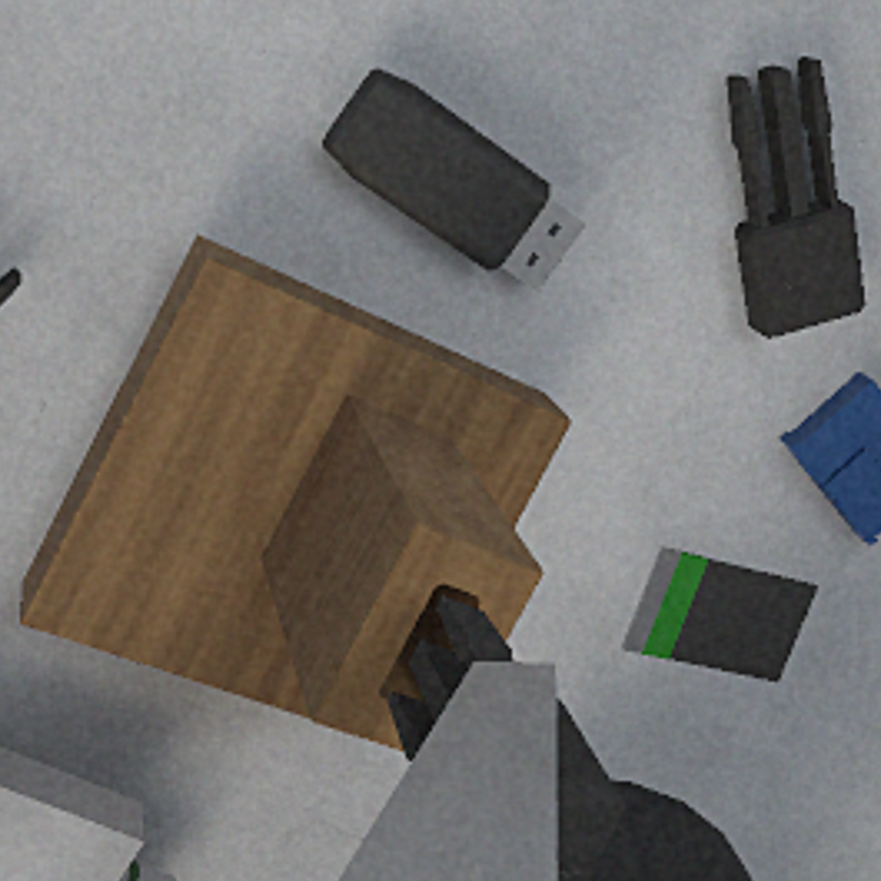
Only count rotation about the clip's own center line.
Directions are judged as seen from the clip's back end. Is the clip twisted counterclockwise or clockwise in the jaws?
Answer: clockwise
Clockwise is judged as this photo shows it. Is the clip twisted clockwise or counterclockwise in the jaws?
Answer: clockwise
